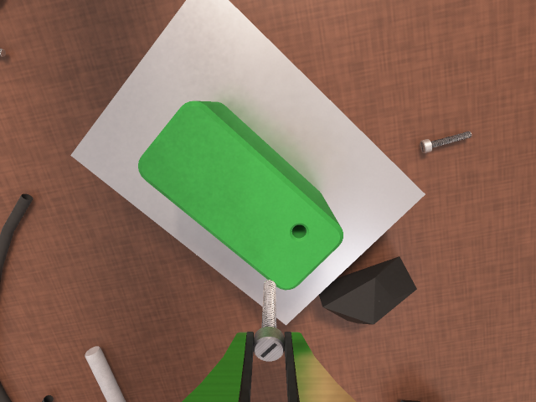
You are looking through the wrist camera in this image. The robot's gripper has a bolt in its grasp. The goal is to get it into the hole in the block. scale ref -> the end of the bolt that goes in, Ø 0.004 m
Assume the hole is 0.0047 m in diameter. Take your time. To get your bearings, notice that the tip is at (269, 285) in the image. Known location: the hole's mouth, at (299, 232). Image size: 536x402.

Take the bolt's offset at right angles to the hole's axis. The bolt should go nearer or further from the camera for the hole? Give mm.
Nearer, 13 mm.
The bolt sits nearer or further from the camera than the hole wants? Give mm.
Further, 13 mm.
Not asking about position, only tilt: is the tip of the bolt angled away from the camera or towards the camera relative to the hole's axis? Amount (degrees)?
Towards, 4°
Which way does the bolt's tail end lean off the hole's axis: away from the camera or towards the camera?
Away
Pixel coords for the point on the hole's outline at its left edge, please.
(292, 233)
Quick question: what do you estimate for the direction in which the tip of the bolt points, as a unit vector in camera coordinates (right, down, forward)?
[0.01, -0.35, 0.94]
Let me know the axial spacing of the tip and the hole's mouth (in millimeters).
8 mm
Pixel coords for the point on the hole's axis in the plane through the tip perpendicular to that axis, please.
(301, 242)
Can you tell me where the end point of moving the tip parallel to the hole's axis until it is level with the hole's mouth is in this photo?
(269, 272)
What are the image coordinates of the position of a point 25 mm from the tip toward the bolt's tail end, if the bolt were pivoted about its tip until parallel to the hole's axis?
(269, 337)
